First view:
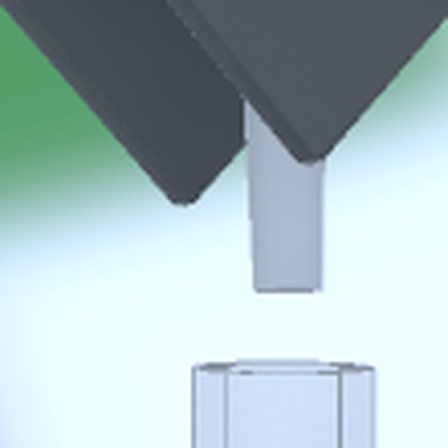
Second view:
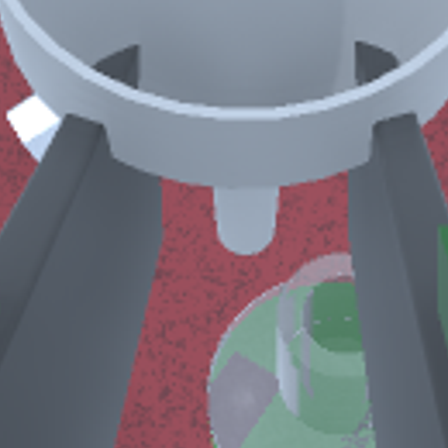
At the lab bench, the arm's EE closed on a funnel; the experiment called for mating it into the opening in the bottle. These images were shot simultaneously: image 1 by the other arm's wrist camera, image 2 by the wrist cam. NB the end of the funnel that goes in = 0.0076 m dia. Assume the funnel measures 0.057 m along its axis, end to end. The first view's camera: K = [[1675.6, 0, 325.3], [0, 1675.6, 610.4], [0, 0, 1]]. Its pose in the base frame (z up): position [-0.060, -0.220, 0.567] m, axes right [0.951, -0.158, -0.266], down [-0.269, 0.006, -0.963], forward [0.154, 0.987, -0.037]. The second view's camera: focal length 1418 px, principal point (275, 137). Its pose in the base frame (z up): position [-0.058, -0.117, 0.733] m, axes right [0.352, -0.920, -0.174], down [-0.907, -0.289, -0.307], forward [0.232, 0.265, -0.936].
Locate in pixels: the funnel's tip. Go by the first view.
(288, 290)

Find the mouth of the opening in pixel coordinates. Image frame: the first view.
(283, 368)

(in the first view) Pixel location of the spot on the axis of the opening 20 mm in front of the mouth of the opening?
(284, 111)

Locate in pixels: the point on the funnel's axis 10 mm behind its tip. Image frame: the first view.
(285, 172)

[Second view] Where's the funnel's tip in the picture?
(246, 228)

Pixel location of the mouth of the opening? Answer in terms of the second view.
(344, 314)

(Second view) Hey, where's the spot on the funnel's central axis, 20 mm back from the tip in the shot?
(245, 138)

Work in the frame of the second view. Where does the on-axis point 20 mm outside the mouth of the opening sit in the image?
(351, 230)

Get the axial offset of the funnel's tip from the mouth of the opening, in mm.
8

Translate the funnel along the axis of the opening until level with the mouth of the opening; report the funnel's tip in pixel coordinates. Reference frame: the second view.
(247, 259)

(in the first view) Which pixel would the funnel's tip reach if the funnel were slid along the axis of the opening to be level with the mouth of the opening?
(287, 379)

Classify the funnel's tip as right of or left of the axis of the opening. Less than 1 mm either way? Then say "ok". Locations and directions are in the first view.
ok

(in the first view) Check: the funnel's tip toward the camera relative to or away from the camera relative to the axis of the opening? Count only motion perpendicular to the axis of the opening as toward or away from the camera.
away

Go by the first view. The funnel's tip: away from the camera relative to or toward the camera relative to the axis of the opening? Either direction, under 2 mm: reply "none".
away

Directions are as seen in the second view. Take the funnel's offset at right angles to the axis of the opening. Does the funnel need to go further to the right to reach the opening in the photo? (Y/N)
Y

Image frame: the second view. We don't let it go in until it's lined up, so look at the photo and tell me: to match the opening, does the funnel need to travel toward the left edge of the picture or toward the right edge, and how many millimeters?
Toward the right edge, 11 mm

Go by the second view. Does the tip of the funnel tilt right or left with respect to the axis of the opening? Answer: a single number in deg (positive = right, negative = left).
-1

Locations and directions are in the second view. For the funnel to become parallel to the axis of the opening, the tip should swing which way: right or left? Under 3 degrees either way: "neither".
neither
